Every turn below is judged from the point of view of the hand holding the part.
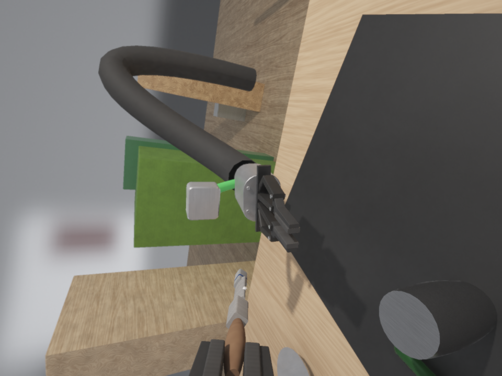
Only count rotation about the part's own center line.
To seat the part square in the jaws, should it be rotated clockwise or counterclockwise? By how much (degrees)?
29 degrees counterclockwise
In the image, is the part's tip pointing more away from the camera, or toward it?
Away
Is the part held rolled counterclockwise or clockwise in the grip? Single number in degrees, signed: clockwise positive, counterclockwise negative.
29
